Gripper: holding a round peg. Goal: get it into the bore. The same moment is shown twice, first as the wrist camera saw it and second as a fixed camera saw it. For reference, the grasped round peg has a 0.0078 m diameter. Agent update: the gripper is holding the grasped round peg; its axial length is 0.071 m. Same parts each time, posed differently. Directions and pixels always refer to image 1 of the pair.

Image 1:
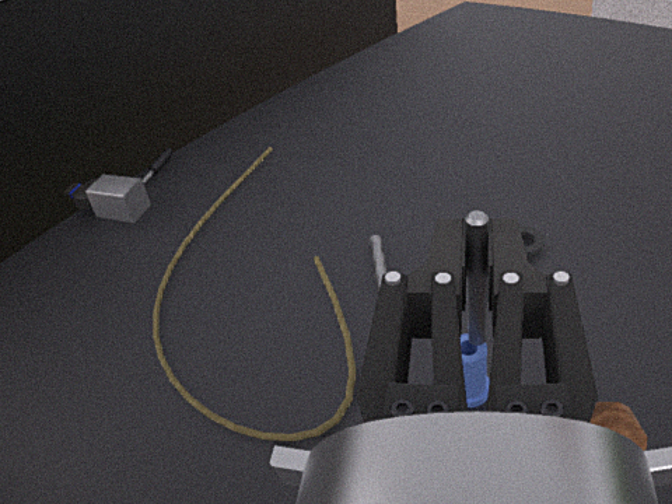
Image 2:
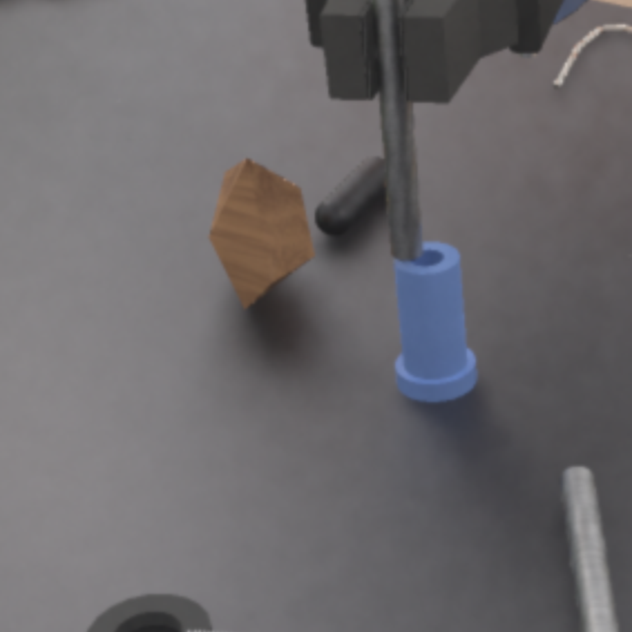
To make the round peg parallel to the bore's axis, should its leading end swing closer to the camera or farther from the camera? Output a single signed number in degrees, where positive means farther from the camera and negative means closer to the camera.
-2
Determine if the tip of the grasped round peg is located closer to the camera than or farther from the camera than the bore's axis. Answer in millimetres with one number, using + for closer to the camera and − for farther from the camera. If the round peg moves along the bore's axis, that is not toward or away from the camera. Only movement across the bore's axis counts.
-3
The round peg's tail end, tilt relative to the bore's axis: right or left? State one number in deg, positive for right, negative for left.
0
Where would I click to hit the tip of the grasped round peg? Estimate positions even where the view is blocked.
(477, 340)

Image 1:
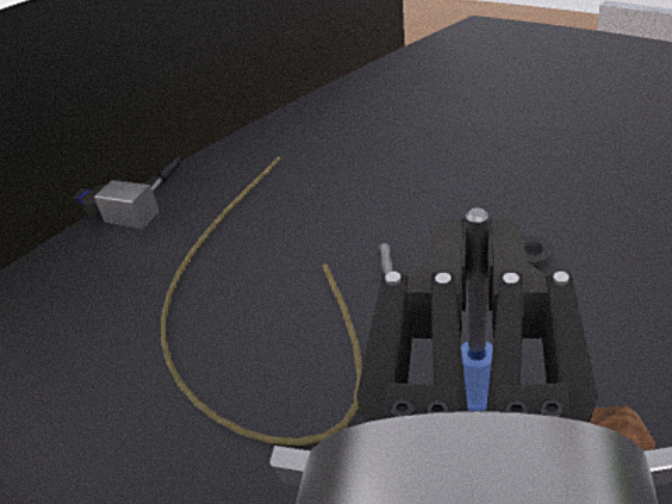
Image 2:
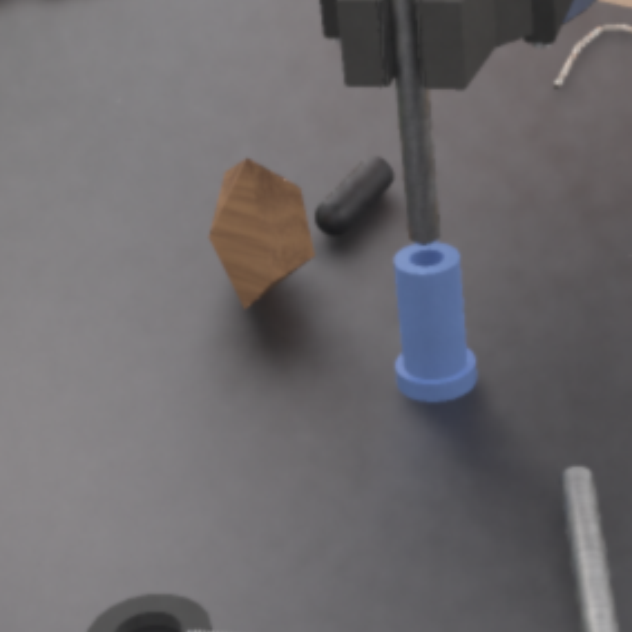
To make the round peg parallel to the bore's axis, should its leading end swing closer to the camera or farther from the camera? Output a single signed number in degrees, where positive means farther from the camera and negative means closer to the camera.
0
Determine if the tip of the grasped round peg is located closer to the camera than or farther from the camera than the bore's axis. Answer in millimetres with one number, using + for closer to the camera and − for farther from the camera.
0
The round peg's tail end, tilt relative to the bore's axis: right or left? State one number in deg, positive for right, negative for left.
0
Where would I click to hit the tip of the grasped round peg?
(477, 346)

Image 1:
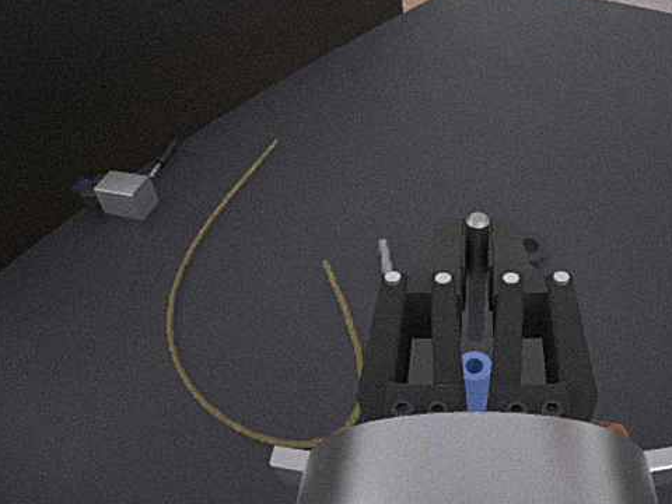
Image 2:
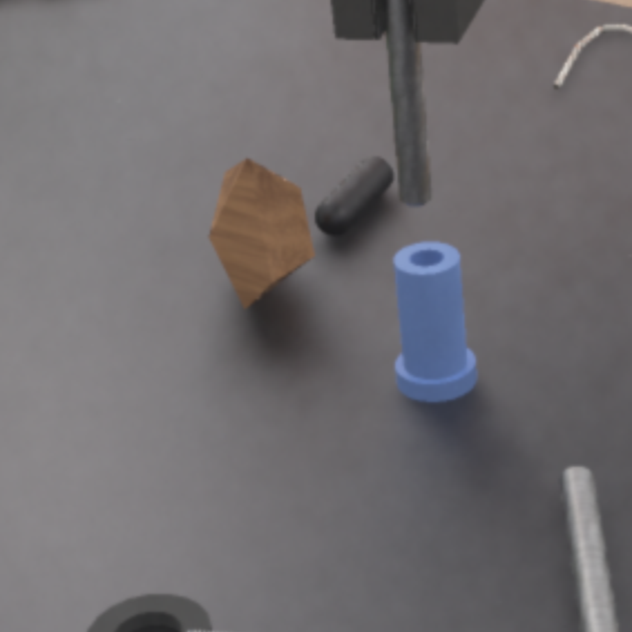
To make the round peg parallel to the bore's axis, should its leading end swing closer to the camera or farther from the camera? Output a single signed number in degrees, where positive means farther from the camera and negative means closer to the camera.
0
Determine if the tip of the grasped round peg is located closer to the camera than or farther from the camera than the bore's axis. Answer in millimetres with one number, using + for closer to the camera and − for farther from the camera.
-5
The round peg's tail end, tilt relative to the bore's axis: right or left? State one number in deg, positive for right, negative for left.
0
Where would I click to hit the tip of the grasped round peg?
(475, 336)

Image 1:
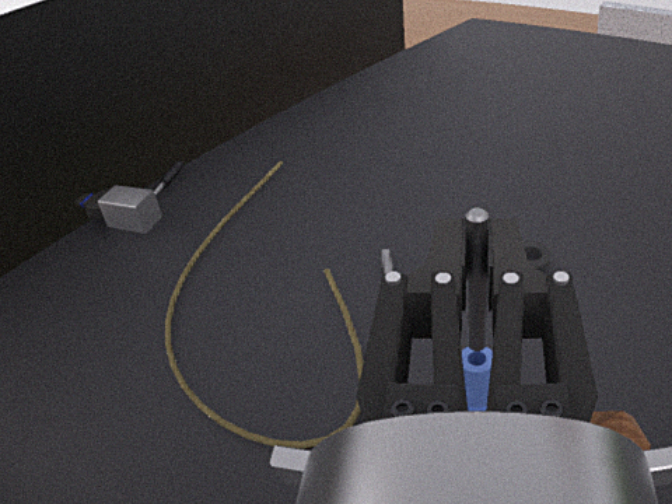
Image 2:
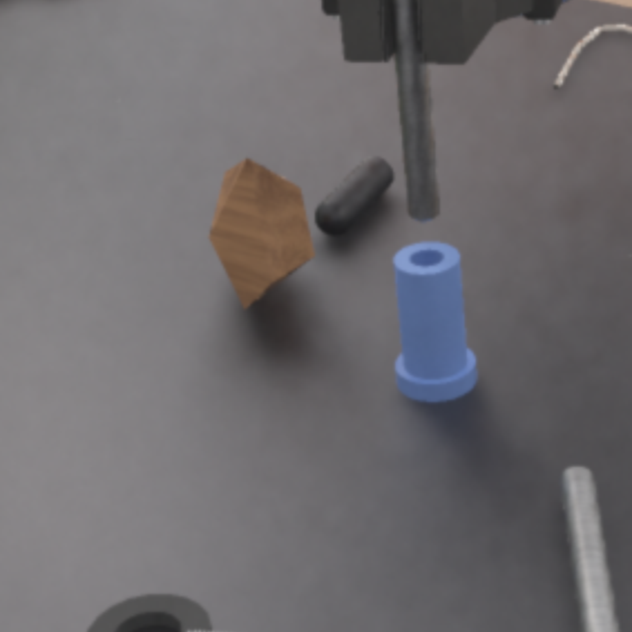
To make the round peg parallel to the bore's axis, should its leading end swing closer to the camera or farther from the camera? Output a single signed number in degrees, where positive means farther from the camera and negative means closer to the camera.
0
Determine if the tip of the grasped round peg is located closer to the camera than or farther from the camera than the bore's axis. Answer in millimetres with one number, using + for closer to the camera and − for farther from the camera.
1
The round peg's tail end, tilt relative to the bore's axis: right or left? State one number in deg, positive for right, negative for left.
0
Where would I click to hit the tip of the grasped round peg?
(477, 346)
